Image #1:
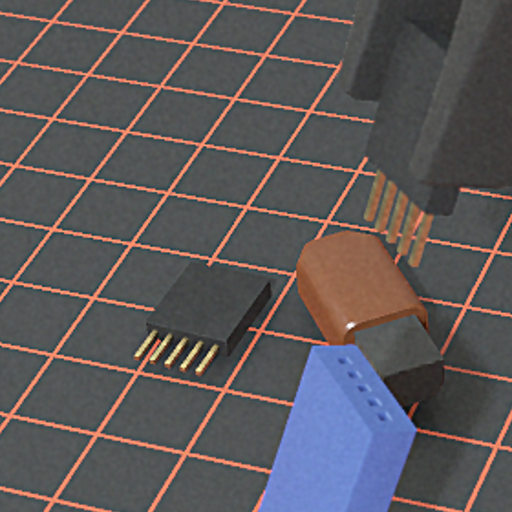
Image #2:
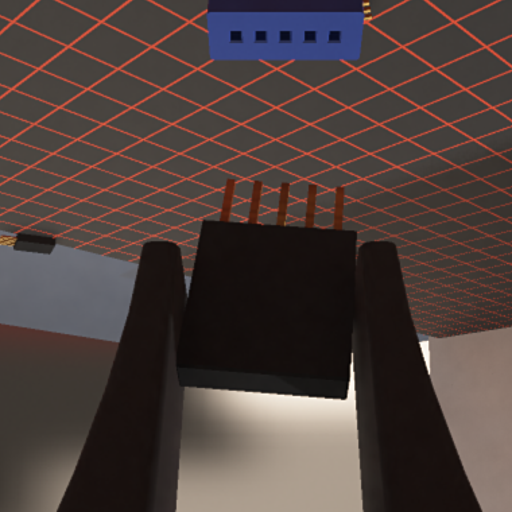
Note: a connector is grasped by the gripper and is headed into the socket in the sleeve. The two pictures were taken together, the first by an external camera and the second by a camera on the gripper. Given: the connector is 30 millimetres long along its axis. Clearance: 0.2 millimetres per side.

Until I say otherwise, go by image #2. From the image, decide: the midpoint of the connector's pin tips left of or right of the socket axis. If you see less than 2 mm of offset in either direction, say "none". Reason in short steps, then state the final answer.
Tip at (285, 185), socket at (285, 36)
Gap along the axis ≈ 25.3 mm
Pushed straight in, it lands at (283, 59)
Its miss has a component of 2.0 px left
Scale that way ≈ 6.94 px/mm
Offset = 2.0 / 6.94 = 0.3 mm
Answer: none

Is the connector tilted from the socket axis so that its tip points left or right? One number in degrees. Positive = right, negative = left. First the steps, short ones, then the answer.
Tip at (285, 185)
20 mm back along its center line: (270, 310)
If it were straight, that would be at (287, 313)
The difference has a component of 16.7 px left
At about 8.78 px/mm, that's 16.7 / 8.78 = 1.9 mm
Its rear end leans asin(1.9 / 20) = 5° that way, so its tip points right
Answer: 5

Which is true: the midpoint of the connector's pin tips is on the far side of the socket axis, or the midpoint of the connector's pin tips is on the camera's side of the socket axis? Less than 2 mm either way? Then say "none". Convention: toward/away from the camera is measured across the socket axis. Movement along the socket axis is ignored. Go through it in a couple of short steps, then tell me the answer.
Image #2: tip at (285, 185), socket at (285, 36)
Image #1: tip at (390, 241), socket at (363, 387)
Let g be the gap along the axis, d the offset away from image #2's camera, and s the offset to the right in image #2
s ≈ -0.3 mm
In image #2 it looks 17.8 mm out along the axis: 0.58 g + 0.81 d = 17.8
In image #1 it looks 20.6 mm out along the axis: 0.86 g - 0.31 d - 0.41 s = 20.6
Solving: g = 25.2 mm, d = 3.9 mm
Answer: Far side

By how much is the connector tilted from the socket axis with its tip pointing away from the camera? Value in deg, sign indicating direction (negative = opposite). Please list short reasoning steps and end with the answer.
Tip at (285, 185)
20 mm back along its center line: (270, 310)
If it were straight, that would be at (287, 313)
The difference has a component of 2.6 px towards the camera
At about 5.03 px/mm, that's 2.6 / 5.03 = 0.5 mm
Its rear end leans asin(0.5 / 20) = 1° that way, so its tip points away from the camera
Answer: 1
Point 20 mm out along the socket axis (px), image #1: (402, 274)
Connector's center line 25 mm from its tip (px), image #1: (438, 77)
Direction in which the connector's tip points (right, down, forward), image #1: [-0.27, 0.87, 0.42]
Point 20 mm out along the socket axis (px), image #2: (286, 134)
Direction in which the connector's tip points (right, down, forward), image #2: [0.10, -0.82, 0.56]
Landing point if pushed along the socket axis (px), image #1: (341, 387)

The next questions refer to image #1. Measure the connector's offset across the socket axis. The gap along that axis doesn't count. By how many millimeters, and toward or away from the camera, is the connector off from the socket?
2.0 mm toward the camera.

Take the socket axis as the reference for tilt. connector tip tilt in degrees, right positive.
2

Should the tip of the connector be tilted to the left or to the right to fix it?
The tip should be tilted to the left.
